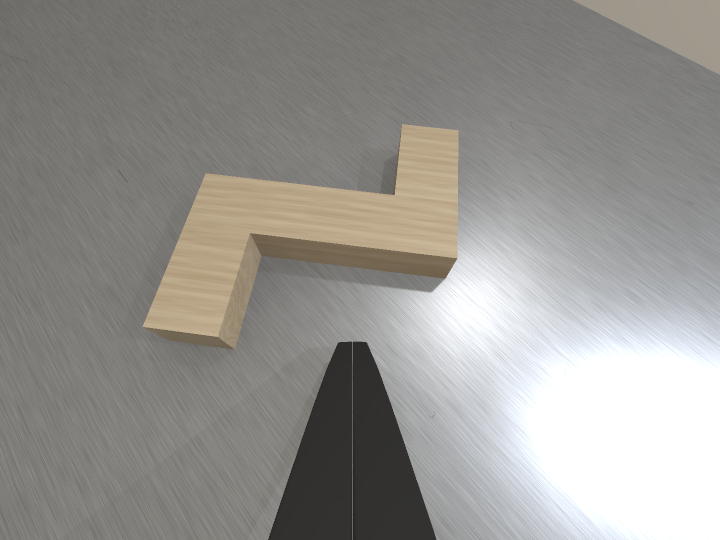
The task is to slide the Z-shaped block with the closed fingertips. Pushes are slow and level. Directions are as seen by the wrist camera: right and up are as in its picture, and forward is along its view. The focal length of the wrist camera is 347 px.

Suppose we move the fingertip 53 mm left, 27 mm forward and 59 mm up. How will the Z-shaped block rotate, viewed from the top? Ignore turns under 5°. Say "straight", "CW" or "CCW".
CW

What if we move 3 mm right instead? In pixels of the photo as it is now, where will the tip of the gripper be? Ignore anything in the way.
[359, 349]

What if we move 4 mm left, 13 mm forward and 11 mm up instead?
[343, 317]
